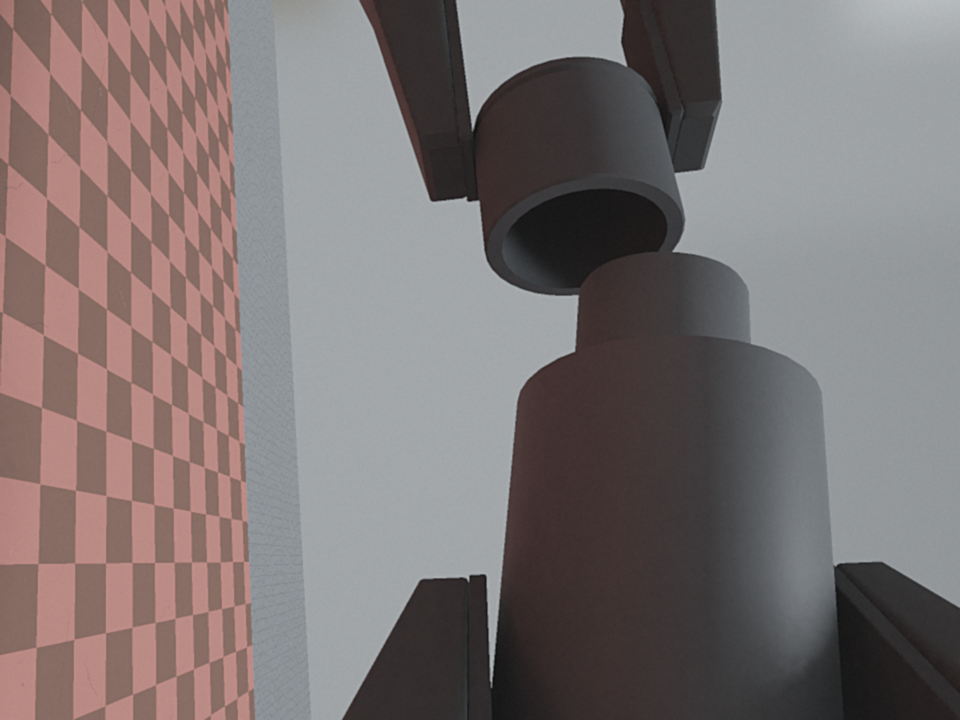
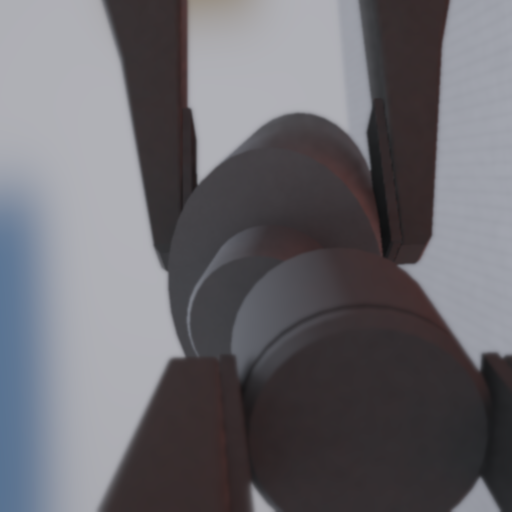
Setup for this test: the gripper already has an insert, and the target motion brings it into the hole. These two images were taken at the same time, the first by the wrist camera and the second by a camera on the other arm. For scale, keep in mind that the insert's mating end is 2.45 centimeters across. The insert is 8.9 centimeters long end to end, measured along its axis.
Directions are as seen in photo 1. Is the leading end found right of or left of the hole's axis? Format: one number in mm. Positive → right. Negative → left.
10
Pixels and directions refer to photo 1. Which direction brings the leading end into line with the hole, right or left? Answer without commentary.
left
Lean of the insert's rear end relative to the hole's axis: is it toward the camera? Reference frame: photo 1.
no
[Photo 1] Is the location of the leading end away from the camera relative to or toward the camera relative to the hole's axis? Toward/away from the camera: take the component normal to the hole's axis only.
away
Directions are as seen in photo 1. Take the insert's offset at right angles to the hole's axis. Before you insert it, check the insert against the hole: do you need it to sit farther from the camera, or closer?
Closer
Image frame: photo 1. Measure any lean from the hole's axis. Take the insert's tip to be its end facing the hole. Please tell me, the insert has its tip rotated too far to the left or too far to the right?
Too far to the right.
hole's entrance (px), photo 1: (584, 243)
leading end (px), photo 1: (661, 292)
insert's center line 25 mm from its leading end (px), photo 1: (659, 455)
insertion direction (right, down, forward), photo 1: [-0.08, -0.88, 0.47]
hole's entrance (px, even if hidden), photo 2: (334, 345)
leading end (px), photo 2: (260, 327)
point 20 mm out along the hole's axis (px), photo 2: (316, 292)
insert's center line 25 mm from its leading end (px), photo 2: (276, 281)
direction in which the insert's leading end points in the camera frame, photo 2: [-0.22, 0.14, -0.97]
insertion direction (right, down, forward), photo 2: [-0.03, 0.22, -0.98]
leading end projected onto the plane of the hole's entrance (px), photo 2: (265, 354)
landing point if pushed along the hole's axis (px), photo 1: (650, 241)
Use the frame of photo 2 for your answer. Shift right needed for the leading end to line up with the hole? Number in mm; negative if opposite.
10
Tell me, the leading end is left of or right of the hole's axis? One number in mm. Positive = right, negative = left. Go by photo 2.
-10
